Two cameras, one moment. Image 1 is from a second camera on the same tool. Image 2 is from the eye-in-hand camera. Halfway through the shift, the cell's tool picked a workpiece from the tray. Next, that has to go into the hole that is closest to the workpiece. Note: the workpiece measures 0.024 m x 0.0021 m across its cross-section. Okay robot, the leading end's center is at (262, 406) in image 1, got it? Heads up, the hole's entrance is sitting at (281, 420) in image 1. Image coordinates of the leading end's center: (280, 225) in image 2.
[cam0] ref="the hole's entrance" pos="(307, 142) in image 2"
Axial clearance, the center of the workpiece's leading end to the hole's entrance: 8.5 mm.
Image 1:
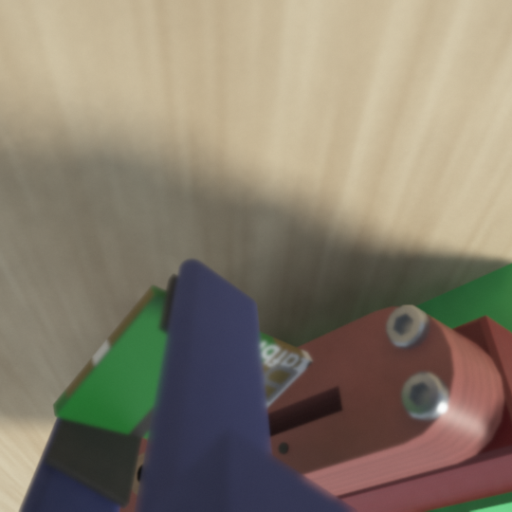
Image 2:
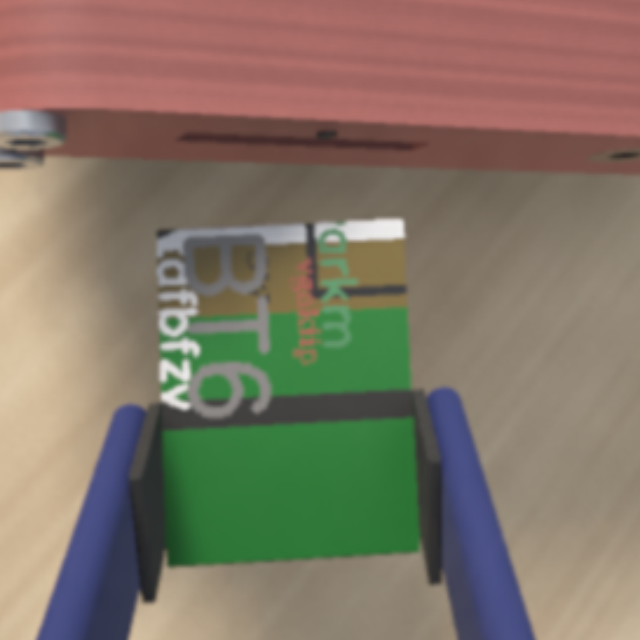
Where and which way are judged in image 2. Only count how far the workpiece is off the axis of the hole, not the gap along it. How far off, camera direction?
1.6 mm too close to the camera.
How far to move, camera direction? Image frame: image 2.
1.6 mm away from the camera.
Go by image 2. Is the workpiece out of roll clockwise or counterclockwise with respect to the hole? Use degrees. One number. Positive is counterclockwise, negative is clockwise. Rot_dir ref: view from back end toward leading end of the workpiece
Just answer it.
23
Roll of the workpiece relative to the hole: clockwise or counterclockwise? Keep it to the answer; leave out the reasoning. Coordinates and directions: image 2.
Counterclockwise
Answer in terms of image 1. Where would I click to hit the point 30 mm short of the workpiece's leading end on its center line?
(113, 356)
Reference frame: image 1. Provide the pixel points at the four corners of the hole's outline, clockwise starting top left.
(229, 429), (338, 385), (342, 410), (230, 451)
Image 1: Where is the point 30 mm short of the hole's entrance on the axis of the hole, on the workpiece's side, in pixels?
(147, 377)
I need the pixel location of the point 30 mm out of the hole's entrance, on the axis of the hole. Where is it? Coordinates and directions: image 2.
(320, 444)
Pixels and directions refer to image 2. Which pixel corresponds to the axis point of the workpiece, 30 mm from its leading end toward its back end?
(293, 537)
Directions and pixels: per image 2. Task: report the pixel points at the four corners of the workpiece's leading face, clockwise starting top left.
(156, 229), (403, 219), (401, 221), (159, 232)
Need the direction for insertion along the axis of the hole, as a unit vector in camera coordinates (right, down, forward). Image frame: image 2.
[-0.05, -0.99, 0.10]
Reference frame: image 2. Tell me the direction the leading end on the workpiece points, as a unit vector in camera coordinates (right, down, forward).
[-0.05, -0.99, 0.10]
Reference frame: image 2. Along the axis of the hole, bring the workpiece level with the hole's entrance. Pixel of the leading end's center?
(277, 140)
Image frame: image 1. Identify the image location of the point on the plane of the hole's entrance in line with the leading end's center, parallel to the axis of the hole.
(296, 417)
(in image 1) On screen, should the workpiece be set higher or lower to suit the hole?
lower
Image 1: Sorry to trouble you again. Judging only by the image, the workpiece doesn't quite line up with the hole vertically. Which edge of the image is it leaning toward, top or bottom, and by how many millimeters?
Top, 1.3 mm
